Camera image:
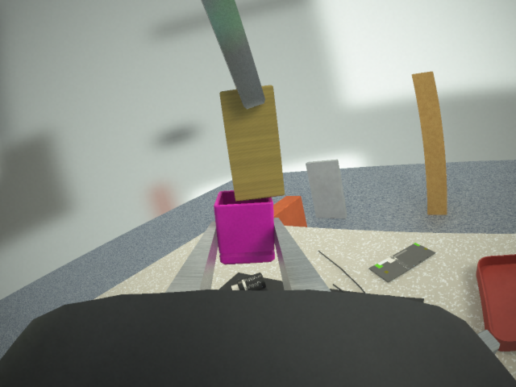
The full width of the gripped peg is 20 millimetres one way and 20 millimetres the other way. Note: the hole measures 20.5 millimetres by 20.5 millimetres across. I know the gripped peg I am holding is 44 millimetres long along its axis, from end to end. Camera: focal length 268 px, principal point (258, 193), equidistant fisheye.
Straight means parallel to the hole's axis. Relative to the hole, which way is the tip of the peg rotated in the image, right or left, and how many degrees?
Right, 4.3 degrees
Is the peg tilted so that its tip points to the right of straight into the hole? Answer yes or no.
yes
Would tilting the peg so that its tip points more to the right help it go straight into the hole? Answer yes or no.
no
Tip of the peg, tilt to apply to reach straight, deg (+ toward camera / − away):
4.2°
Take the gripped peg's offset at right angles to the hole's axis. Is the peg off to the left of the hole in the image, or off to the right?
It's off to the right.
